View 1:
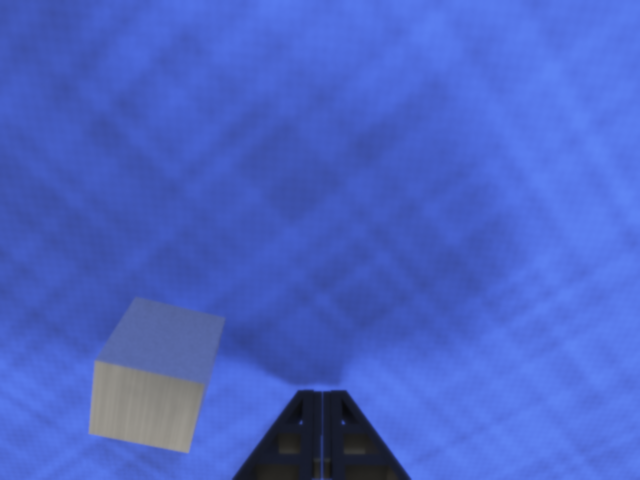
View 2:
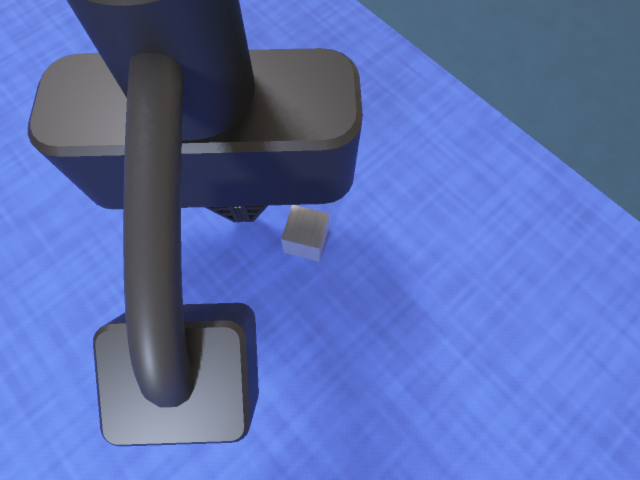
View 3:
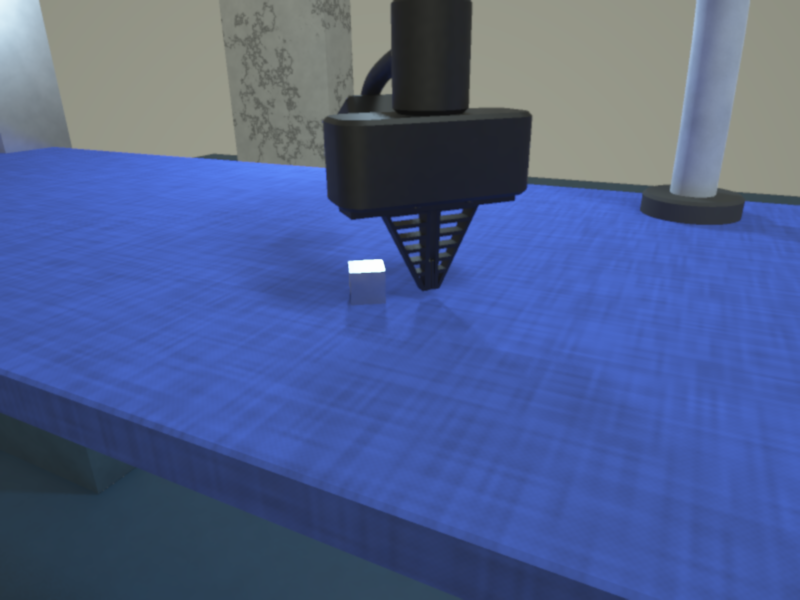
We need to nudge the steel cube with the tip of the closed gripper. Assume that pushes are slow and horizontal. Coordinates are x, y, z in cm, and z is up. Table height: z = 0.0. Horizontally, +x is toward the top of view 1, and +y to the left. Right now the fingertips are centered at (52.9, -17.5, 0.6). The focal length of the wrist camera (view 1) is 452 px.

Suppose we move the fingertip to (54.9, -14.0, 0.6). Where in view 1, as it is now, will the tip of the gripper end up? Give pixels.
(170, 337)

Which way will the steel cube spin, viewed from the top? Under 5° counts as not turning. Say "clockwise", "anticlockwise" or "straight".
anticlockwise

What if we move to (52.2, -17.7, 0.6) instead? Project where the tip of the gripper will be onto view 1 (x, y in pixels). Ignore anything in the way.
(330, 419)

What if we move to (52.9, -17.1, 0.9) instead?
(303, 409)
